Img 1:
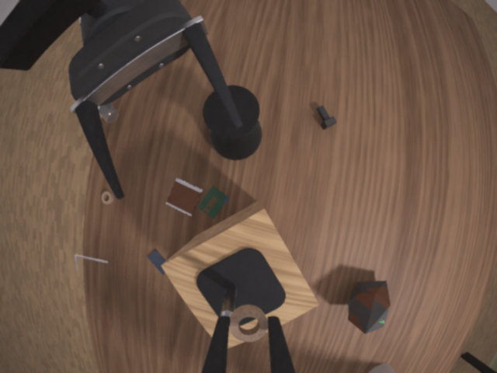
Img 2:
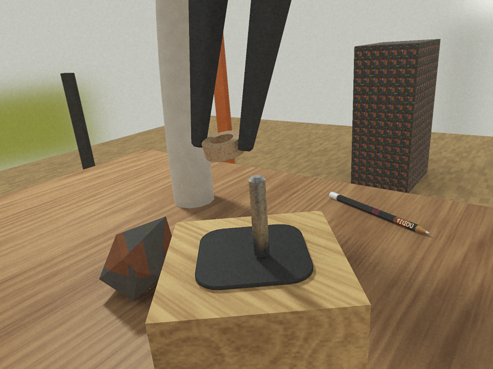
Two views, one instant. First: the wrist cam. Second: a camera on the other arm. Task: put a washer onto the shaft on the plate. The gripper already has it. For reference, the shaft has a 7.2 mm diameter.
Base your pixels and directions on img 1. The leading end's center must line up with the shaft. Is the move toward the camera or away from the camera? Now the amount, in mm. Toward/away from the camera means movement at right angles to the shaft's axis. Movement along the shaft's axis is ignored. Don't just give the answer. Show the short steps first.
Img 1: leading end at (247, 320), shaft at (227, 317)
Img 2: leading end at (225, 153), shaft at (256, 176)
Let g be the gap along the axis, d the offset away from img 1's camera, and s the offset to the right in img 1
s ≈ 10.4 mm
In img 1 it looks 0.1 mm out along the axis: 0.54 g + 0.84 d - 0.07 s = 0.1
In img 2 it looks 10.5 mm out along the axis: 0.94 g + 0.28 d + 0.18 s = 10.5
Solving: g = 11.0 mm, d = -6.1 mm
Final answer: 6.1 mm away
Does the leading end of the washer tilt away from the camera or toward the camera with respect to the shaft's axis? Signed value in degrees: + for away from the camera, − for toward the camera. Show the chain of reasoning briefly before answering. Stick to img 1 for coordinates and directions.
Leading end at (247, 320)
10 mm back along its center line: (249, 329)
If it were straight, that would be at (247, 332)
The difference has a component of 3.2 px toward the camera
At about 1.76 px/mm, that's 3.2 / 1.76 = 1.8 mm
Its back end leans asin(1.8 / 10) = 10° that way, so its leading end points away from the camera
Final answer: 10
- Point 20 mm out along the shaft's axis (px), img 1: (223, 339)
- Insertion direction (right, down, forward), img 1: [0.00, 0.02, 1.00]
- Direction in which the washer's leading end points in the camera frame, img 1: [-0.09, 0.20, 0.98]
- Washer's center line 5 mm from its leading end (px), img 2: (222, 142)
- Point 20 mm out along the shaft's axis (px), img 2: (253, 130)
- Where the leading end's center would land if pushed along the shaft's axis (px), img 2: (228, 177)
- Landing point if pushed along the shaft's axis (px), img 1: (247, 309)
